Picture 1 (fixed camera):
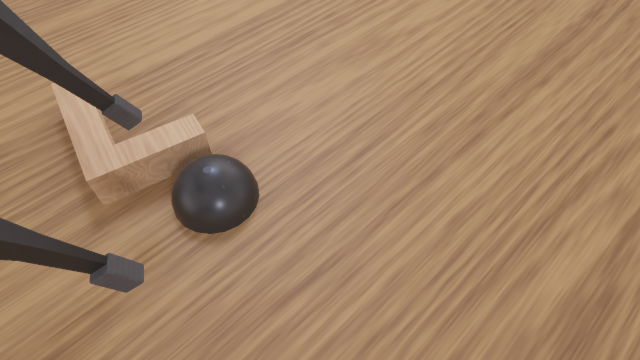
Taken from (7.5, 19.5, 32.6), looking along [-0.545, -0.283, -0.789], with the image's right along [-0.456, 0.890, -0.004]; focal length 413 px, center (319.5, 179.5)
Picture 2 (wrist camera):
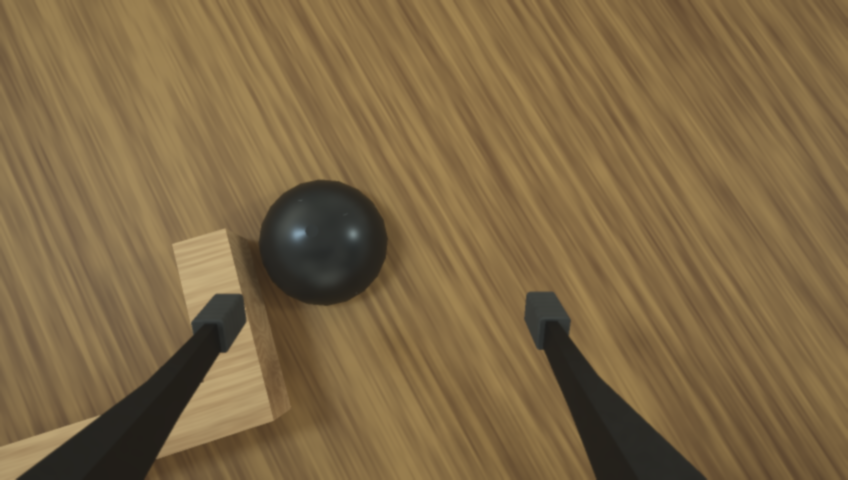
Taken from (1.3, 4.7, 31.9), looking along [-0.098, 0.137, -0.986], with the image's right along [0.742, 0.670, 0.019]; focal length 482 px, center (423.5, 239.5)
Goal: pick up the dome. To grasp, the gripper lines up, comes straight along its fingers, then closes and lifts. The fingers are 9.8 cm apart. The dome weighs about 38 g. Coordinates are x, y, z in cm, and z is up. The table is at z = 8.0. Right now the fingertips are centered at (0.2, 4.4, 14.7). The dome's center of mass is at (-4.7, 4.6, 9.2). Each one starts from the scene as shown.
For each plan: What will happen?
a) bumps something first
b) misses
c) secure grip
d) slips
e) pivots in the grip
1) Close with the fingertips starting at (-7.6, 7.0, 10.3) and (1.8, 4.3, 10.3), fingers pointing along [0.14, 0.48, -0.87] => d
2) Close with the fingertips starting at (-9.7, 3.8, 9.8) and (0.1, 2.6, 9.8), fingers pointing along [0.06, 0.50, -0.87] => d
